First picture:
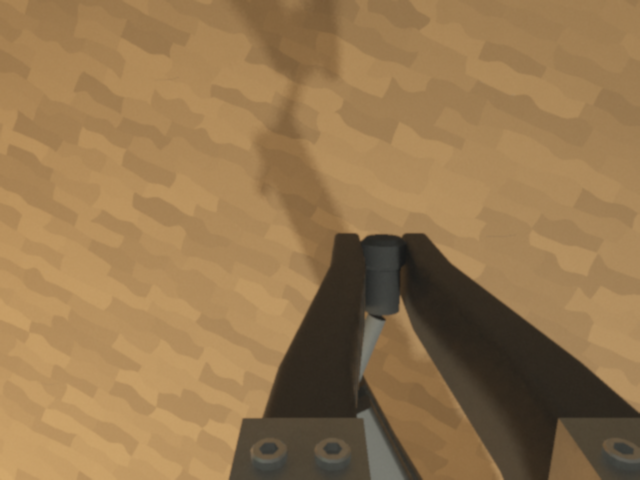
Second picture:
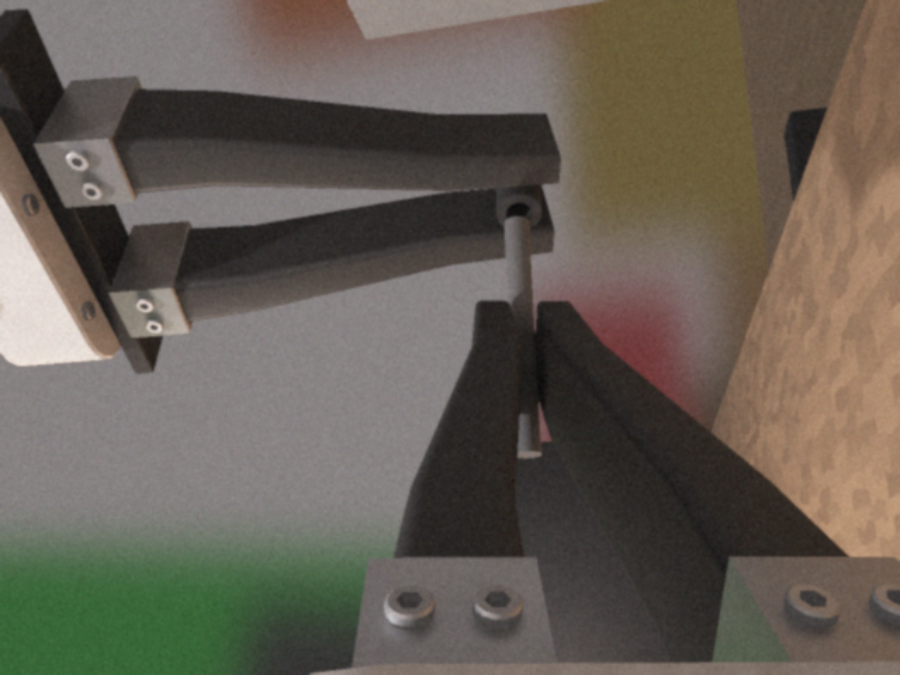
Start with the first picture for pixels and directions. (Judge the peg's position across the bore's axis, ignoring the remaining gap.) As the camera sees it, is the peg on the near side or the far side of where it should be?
the near side
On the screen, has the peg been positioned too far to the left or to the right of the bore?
It has been positioned too far to the left.
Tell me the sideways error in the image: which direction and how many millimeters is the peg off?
Left, 1 mm
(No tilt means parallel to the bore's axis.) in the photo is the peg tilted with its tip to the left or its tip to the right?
right
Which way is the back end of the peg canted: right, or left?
It's canted left.
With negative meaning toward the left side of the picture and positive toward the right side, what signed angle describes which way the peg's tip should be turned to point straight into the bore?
-21°
